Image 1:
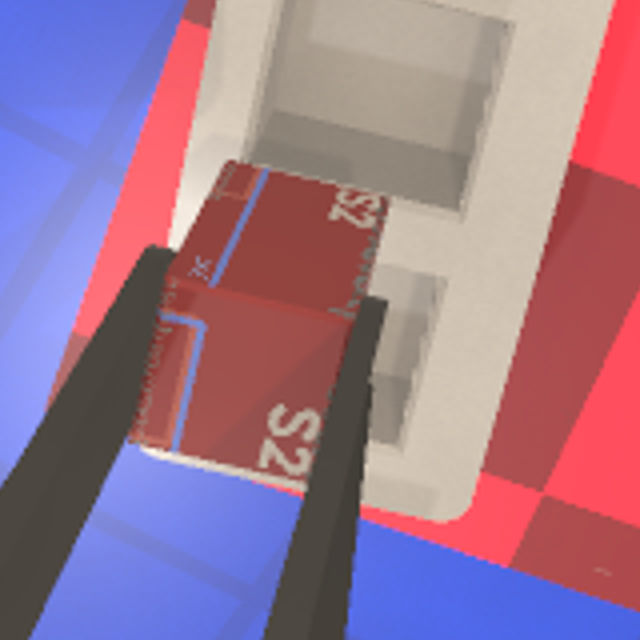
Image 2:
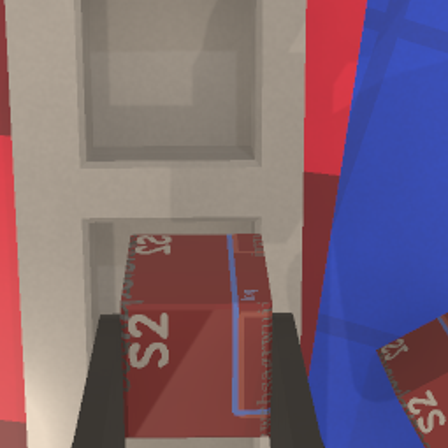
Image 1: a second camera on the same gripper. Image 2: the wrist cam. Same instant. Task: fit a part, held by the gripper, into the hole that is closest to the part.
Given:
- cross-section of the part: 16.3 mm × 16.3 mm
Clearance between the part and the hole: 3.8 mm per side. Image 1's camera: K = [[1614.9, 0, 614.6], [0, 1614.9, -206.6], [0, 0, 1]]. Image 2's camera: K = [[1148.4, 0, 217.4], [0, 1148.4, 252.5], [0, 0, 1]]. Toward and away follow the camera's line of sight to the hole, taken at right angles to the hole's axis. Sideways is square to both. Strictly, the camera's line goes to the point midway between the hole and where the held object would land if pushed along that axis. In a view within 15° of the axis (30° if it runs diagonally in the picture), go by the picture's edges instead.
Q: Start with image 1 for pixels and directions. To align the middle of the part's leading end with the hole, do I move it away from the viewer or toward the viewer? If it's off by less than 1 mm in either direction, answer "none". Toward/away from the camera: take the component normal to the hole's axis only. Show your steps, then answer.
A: Image 1: leading end at [292, 250], hole at [374, 98]
Image 2: leading end at [196, 293], hole at [172, 303]
Let g be the gap along the axis, d the offset away from image 1's camera, and s the offset to the right in image 1
s ≈ -2.7 mm
In image 1 it looks 16.3 mm out along the axis: 0.5 g + 0.87 d + 0.01 s = 16.3
In image 2 it looks -1.4 mm out along the axis: 0.31 g - 0.95 d - 0.03 s = -1.4
Solving: g = 19.1 mm, d = 7.8 mm
=> toward
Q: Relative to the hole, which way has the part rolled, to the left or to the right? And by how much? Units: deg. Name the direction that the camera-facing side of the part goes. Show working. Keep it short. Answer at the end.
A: Across its leading end, its midline runs from [216, 232] to [368, 268]
Matched to the hole, that would run from [216, 232] to [368, 268]
So it's rolled about 0°
=> 0°
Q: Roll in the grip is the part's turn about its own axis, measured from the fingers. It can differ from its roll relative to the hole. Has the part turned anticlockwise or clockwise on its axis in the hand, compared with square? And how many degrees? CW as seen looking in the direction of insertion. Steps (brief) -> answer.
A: Across its leading end, its midline runs from [216, 232] to [368, 268]
Square in the fingers, that would run from [216, 232] to [368, 268]
So it's rolled about 0°
=> 0°
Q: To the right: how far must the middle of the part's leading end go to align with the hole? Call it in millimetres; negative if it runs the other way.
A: 2.7
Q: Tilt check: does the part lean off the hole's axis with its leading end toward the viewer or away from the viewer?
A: away
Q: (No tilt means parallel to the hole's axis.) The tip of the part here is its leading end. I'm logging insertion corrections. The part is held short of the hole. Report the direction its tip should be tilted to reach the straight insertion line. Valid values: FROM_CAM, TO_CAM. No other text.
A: TO_CAM
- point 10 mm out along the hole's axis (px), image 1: [358, 145]
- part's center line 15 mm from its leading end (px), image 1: [260, 333]
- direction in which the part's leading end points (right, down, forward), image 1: [0.00, -0.22, 0.98]
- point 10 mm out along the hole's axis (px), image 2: [171, 325]
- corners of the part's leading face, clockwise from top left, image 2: [134, 237], [256, 236], [255, 346], [138, 348]
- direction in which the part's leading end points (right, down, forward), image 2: [-0.02, -0.35, 0.94]
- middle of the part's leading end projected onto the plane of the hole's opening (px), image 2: [196, 253]
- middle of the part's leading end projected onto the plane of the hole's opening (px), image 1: [330, 149]
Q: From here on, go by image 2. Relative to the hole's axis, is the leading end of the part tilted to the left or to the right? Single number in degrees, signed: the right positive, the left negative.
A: 0
